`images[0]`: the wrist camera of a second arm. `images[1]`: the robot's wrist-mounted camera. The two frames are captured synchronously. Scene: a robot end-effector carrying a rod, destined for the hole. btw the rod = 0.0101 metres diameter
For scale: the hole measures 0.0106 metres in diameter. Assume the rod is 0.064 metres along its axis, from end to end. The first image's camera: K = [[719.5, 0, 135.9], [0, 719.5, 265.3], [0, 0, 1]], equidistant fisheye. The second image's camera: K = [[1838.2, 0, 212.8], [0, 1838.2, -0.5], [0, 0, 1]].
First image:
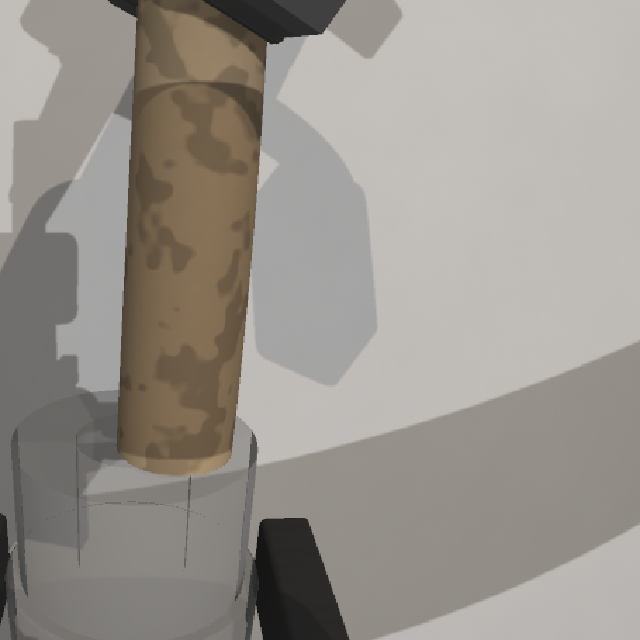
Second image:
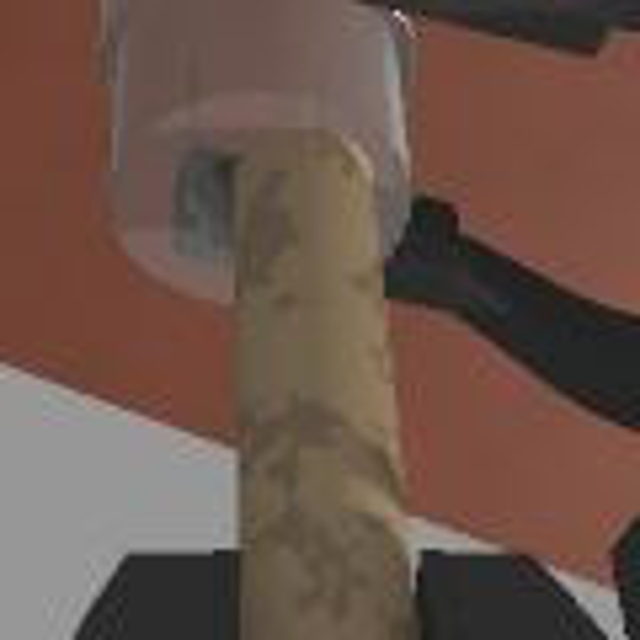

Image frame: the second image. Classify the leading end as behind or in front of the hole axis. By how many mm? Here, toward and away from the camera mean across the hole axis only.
2.5 mm in front
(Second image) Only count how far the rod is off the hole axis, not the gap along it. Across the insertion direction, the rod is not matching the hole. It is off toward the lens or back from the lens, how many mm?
Toward the lens, 2.5 mm.
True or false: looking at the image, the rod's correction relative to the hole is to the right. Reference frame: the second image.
False
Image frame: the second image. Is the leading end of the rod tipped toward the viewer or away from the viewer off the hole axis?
Away
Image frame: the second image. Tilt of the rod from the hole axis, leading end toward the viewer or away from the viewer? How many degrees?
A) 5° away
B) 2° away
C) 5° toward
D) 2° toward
B
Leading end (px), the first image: (174, 447)
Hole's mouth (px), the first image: (134, 439)
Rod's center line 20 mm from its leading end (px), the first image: (190, 221)
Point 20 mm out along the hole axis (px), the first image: (138, 219)
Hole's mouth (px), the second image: (260, 204)
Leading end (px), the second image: (302, 181)
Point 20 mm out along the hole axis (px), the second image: (266, 425)
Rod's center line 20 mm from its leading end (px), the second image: (314, 396)
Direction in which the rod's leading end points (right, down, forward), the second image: [0.00, -0.61, 0.80]
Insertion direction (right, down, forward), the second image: [0.00, -0.63, 0.78]
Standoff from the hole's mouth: 0.3 mm
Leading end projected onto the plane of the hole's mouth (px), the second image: (302, 178)
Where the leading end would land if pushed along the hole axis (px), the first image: (174, 450)
